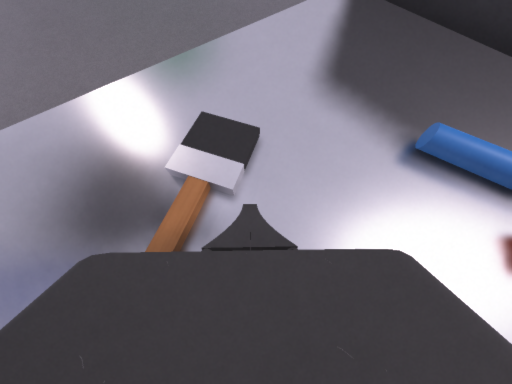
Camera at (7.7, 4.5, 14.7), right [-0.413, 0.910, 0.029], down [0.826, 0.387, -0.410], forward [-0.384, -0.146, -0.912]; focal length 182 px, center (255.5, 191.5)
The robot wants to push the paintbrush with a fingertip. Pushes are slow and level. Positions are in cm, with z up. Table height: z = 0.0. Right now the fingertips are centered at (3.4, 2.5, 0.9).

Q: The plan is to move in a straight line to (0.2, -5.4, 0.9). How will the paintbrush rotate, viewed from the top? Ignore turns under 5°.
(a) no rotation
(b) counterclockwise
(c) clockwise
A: b

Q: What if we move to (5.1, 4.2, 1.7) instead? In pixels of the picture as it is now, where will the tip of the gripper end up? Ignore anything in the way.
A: (261, 236)

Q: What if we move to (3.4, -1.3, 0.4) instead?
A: (209, 192)

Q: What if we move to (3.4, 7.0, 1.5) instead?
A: (306, 231)
